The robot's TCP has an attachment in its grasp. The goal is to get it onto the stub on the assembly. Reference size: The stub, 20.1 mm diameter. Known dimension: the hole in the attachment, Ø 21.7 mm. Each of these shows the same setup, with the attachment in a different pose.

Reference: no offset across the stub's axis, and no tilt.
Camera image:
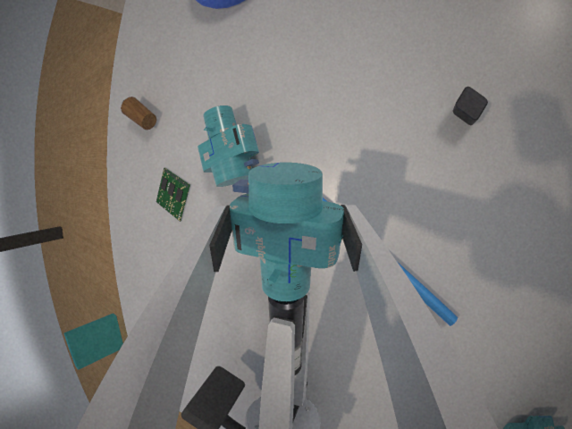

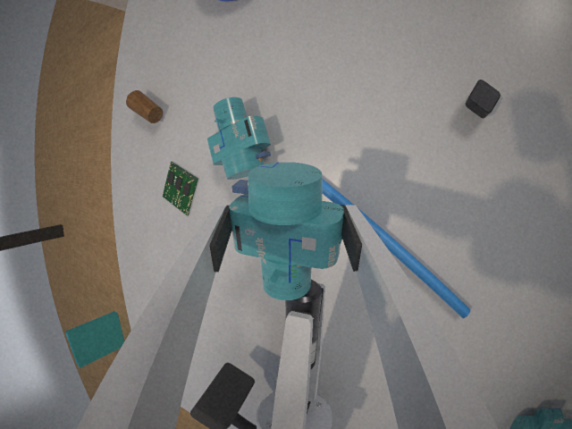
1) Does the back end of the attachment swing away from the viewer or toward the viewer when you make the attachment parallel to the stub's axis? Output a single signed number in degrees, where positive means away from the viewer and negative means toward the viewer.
1.3
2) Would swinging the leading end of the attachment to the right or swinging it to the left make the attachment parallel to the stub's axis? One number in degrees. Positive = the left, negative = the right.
0.3
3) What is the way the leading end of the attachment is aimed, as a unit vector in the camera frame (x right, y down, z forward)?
[0.01, 0.88, 0.47]
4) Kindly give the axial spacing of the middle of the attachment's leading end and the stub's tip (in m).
0.001

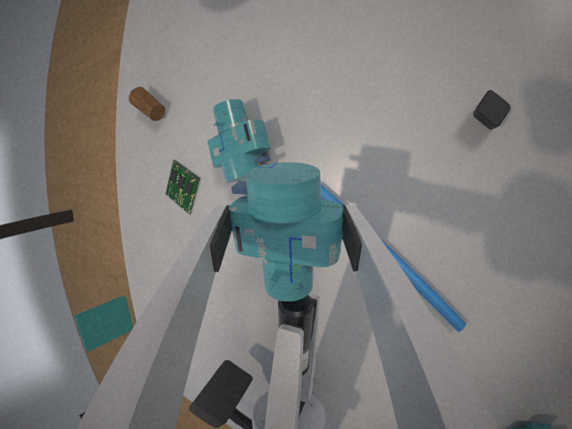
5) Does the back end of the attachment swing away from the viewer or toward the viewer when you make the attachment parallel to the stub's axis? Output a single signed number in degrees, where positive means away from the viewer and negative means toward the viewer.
-3.7
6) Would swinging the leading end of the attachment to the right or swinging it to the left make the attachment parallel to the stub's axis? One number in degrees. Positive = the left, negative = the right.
2.2
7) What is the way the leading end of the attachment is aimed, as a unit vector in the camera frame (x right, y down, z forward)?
[0.04, 0.90, 0.44]
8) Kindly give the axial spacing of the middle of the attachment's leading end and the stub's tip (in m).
0.009

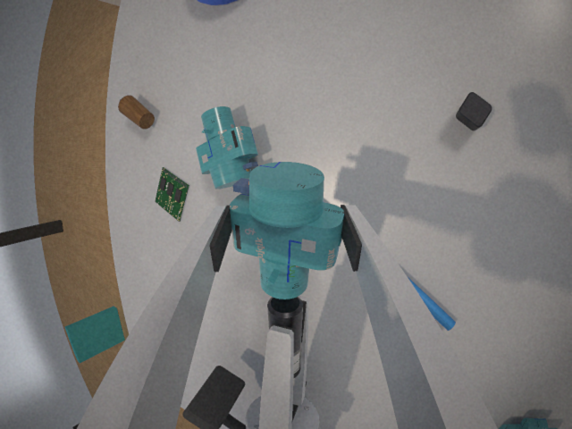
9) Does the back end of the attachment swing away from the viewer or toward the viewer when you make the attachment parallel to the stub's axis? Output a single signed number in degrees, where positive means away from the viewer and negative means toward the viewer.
2.3
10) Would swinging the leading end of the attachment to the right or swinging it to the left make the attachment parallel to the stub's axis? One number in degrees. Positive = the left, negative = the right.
-1.5
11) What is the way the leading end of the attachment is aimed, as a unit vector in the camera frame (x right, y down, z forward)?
[-0.02, 0.86, 0.50]
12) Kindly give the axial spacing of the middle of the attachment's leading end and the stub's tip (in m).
0.011

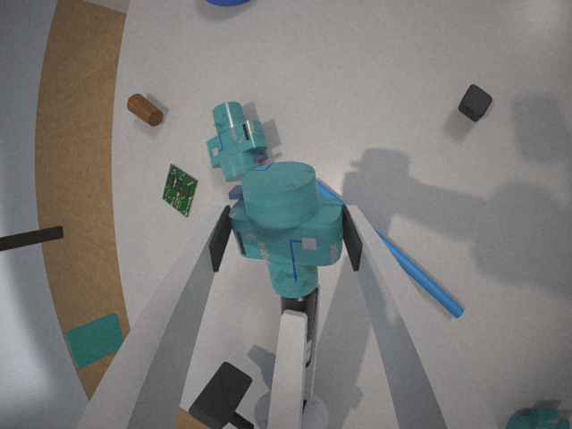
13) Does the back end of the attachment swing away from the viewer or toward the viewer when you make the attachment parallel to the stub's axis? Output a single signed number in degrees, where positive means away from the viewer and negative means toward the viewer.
5.8
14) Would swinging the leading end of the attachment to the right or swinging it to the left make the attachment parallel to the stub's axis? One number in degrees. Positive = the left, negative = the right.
7.1
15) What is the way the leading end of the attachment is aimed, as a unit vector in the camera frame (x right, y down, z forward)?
[0.13, 0.84, 0.52]
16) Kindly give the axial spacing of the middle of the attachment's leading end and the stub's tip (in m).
0.004
